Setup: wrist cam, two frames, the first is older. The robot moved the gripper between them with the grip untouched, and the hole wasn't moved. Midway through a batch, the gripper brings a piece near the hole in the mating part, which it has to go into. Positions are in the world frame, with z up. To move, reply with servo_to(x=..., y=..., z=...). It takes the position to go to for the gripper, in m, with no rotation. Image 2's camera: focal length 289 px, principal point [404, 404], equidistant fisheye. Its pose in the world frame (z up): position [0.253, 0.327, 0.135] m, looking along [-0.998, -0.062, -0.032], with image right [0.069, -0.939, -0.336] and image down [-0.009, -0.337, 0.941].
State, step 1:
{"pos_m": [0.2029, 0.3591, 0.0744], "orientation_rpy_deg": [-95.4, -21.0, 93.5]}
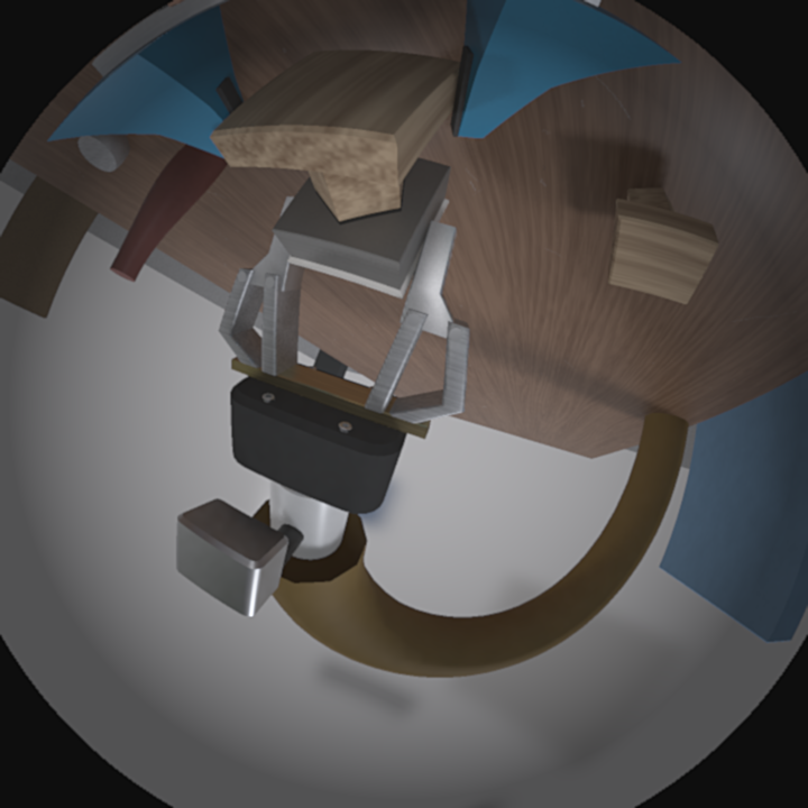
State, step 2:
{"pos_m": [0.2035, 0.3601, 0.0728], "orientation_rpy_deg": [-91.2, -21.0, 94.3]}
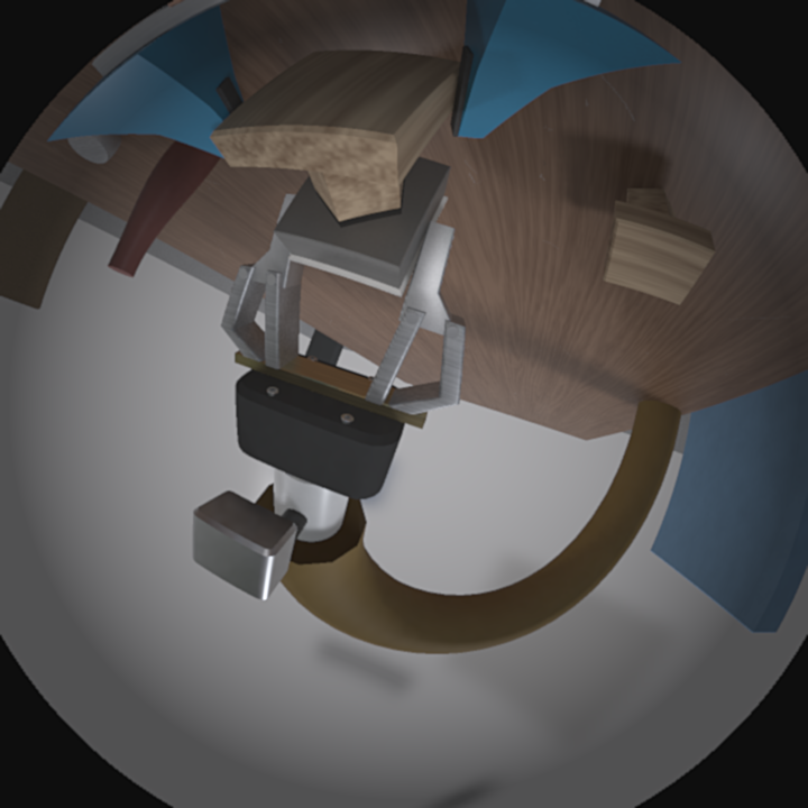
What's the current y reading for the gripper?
0.3601

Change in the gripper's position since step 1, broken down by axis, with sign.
[0.0006, 0.0010, -0.0016]
